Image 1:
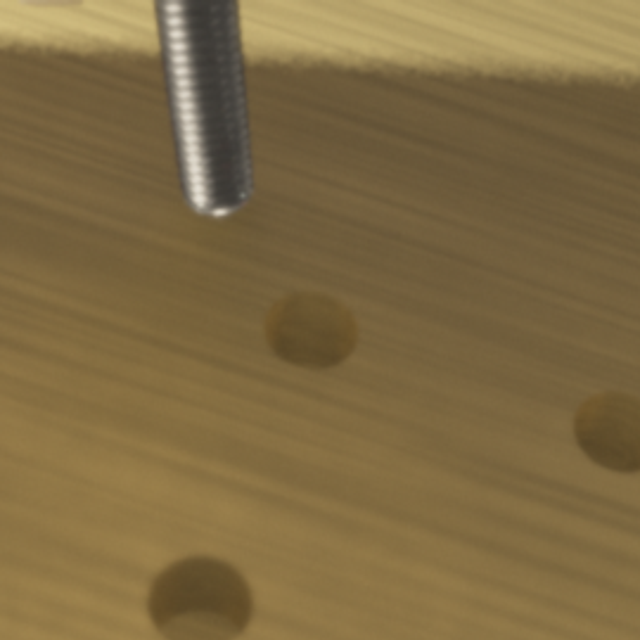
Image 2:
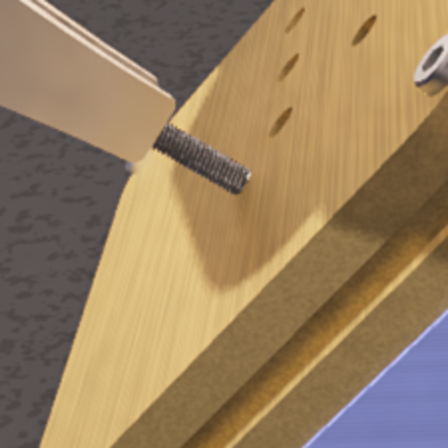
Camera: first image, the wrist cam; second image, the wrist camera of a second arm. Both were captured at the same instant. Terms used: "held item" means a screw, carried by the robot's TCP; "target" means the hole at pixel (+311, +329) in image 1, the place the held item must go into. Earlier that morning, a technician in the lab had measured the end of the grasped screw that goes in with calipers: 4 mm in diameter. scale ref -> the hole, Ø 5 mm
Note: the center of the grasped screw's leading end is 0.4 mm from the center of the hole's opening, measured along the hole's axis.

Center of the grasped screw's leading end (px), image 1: (217, 191)
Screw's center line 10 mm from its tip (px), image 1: (198, 20)
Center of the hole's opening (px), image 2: (280, 122)
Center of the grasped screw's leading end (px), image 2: (242, 182)
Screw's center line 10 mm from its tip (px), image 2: (175, 144)
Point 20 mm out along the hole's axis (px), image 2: (153, 30)
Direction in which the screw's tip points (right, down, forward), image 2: [0.77, 0.47, 0.43]
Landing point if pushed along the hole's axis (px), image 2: (245, 184)
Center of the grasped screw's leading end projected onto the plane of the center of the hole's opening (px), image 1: (217, 196)

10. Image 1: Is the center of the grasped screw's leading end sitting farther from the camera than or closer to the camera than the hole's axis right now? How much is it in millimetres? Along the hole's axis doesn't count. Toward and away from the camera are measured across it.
Farther, 8.2 mm

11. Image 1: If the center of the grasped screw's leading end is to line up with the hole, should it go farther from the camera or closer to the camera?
Closer

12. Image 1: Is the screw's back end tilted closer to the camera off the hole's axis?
No

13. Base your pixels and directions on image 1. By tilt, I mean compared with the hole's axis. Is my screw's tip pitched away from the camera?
No.

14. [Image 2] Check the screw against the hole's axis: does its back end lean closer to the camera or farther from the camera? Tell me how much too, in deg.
Closer, 6°
